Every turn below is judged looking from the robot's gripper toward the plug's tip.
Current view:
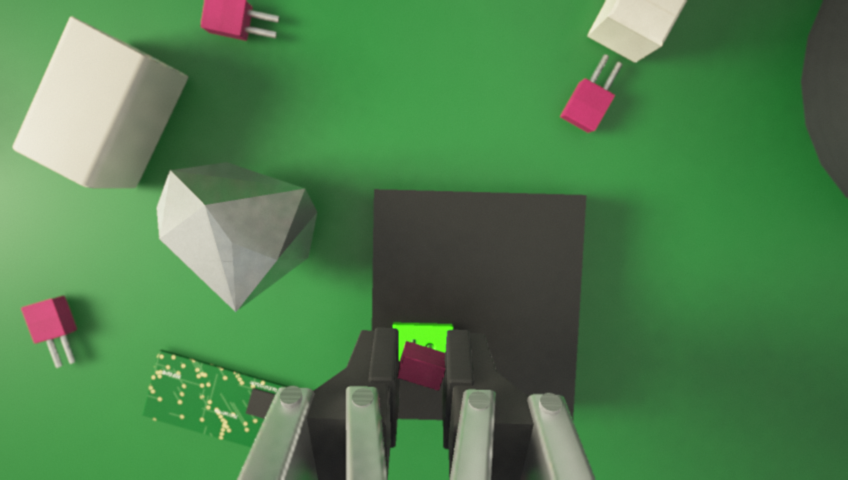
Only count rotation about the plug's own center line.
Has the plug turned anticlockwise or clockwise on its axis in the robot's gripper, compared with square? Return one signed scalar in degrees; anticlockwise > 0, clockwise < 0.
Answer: -16
